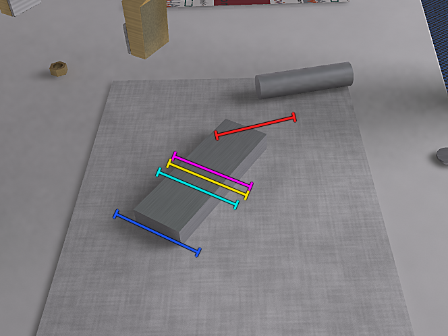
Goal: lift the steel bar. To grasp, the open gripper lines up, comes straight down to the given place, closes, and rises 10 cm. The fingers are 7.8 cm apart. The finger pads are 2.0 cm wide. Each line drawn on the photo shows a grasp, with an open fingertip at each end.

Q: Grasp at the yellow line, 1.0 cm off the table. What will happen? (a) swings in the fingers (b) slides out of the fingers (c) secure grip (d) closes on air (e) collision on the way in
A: c
